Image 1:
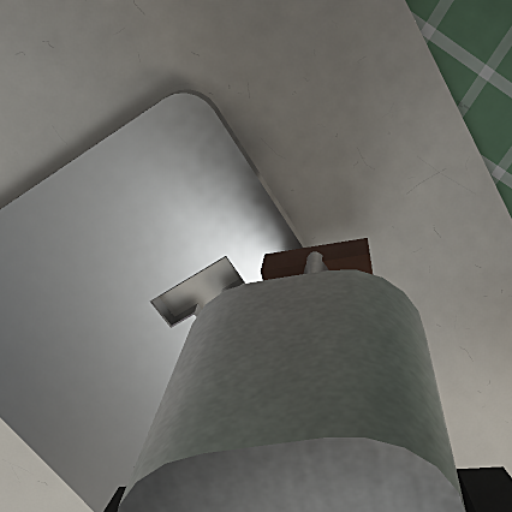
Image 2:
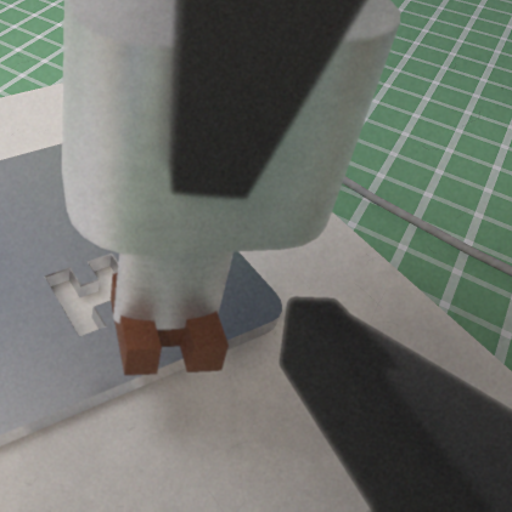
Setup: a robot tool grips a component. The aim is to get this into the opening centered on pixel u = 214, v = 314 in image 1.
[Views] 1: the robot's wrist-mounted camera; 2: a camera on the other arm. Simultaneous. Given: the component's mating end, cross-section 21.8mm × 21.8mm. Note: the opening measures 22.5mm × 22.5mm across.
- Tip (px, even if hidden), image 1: (324,290)
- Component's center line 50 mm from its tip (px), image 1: (318,427)
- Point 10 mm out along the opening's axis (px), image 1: (209,332)
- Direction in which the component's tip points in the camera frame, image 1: [0.02, -0.49, 0.87]
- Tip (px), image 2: (162,335)
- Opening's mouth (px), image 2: (96,292)
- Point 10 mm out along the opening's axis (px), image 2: (98,270)
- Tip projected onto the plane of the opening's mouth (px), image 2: (151,383)
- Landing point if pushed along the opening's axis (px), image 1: (322,256)
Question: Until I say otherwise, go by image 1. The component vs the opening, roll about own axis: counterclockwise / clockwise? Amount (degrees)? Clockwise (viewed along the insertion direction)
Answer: Clockwise, 21.0 deg
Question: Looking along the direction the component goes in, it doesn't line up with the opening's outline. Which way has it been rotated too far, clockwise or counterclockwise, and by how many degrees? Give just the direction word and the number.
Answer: clockwise 21.0
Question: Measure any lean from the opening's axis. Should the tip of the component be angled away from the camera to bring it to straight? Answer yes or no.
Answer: yes
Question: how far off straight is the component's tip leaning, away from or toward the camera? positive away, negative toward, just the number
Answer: -2.0°
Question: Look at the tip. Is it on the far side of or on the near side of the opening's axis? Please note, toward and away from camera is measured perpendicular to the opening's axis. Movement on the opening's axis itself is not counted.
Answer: Near side
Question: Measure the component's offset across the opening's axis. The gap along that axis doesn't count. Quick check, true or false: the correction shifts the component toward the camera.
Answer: False
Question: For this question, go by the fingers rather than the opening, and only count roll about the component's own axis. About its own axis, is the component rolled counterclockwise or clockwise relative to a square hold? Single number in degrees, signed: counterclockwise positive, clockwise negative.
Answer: +8.3
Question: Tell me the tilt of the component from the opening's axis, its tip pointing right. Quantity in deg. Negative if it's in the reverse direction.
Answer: +2.4
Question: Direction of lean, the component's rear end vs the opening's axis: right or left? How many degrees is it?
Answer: Left, 2.4 deg
